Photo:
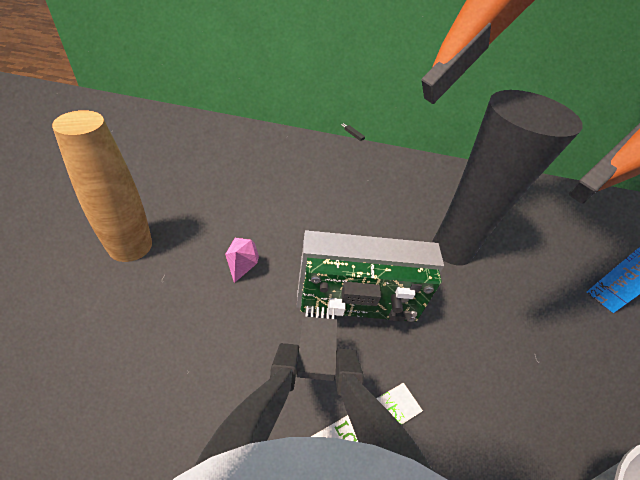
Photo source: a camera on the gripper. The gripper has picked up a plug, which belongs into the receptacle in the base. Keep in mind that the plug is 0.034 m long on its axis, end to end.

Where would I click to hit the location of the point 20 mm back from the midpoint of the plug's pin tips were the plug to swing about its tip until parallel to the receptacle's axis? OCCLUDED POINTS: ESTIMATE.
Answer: (319, 347)
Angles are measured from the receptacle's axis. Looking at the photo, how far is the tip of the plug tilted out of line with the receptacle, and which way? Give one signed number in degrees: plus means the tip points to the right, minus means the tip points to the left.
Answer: 2°
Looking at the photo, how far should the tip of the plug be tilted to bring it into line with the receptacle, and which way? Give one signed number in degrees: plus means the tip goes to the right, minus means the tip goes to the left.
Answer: -2°
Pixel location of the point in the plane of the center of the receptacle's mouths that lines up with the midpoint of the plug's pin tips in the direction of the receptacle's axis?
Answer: (320, 291)
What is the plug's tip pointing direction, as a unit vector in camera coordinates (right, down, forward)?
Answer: [0.08, -0.69, 0.72]
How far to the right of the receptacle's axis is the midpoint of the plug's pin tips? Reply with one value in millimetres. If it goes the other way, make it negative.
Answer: -20.6
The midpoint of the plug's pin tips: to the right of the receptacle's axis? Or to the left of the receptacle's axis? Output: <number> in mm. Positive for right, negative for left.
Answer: -20.6
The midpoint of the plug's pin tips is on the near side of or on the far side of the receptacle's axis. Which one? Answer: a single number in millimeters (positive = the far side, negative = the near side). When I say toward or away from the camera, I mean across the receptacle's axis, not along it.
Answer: -8.7
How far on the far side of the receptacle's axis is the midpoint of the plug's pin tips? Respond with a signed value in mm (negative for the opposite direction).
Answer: -8.7
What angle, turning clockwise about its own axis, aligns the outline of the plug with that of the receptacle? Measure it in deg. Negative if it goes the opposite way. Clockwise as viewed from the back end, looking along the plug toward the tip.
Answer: 3
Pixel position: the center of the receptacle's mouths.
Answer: (360, 300)
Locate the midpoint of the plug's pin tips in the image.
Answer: (320, 309)
